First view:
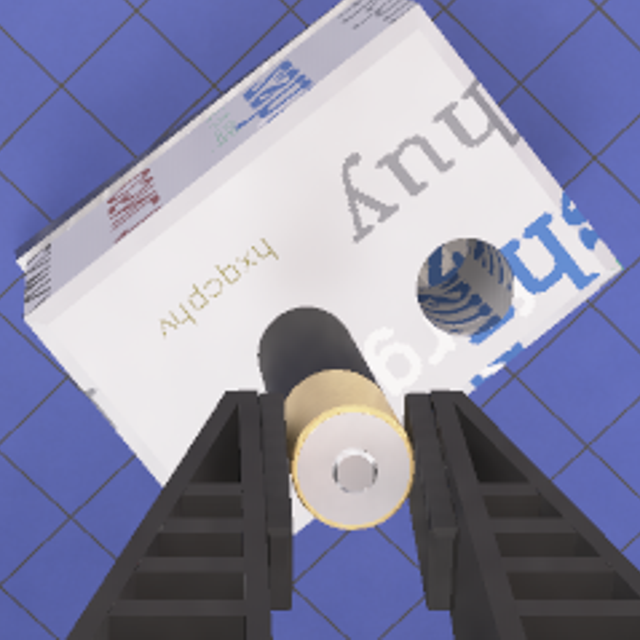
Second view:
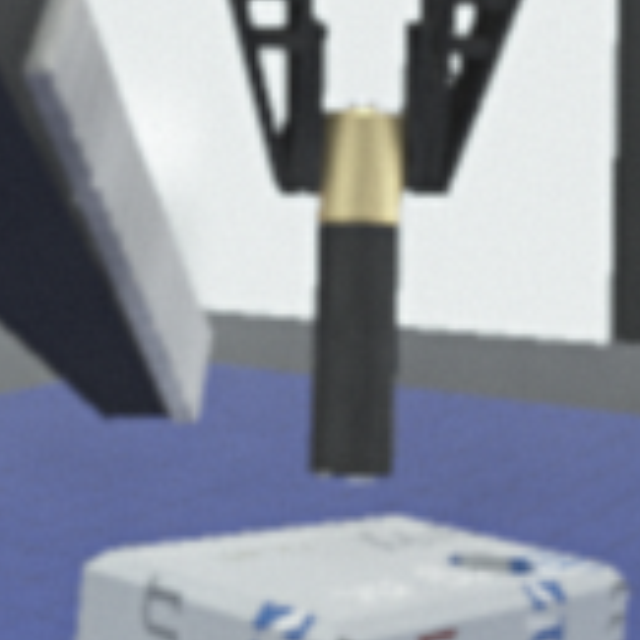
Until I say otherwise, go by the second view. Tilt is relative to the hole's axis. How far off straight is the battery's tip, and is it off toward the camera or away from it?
3°, toward the camera
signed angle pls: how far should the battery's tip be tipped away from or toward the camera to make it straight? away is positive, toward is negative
+3°
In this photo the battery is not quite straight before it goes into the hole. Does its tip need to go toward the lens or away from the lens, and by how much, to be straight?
Away from the lens, 3°
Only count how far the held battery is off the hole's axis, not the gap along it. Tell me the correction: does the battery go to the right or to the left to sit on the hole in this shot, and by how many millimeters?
To the right, 18.2 millimeters
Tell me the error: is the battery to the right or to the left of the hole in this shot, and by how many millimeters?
To the left, 18.2 millimeters
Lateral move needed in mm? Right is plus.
18.2 mm
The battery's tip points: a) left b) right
b
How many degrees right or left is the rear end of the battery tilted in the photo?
4° left.
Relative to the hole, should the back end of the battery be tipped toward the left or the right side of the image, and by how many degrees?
Toward the right side, 4 degrees
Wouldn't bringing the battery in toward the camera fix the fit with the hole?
No
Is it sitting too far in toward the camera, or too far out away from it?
Too far in toward the camera
